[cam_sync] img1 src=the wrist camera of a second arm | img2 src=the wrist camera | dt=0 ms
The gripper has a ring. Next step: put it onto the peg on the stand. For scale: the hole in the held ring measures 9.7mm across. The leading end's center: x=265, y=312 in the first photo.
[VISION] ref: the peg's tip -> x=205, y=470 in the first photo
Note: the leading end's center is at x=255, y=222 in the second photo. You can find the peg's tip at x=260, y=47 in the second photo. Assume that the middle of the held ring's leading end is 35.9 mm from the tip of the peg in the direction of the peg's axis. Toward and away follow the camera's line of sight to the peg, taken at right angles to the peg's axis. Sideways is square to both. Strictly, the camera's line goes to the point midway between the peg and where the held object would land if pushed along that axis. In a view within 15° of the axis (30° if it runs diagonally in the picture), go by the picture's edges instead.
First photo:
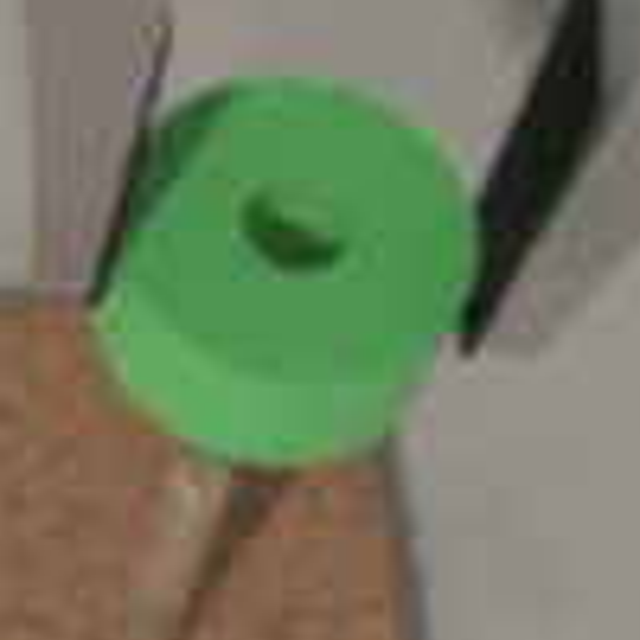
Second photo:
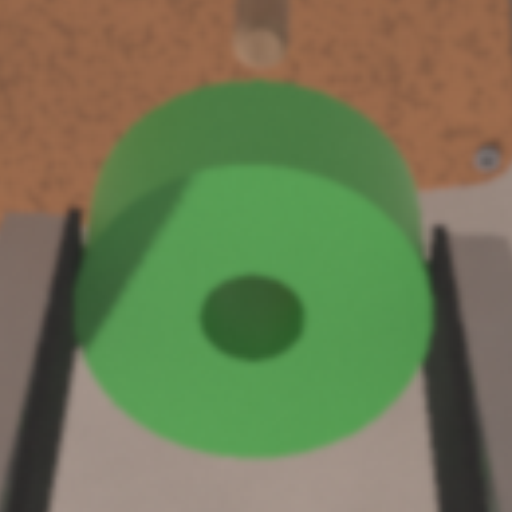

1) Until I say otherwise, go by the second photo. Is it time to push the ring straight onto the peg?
Yes. It's lined up and straight, so push it straight on.
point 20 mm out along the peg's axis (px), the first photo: x=237, y=382
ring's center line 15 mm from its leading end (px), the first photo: x=294, y=231
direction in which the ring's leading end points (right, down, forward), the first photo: [0.01, 0.49, 0.87]
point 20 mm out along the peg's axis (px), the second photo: x=258, y=134
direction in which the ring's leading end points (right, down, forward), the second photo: [0.01, -0.46, 0.89]
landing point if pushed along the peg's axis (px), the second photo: x=260, y=54
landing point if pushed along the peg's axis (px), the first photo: x=204, y=478
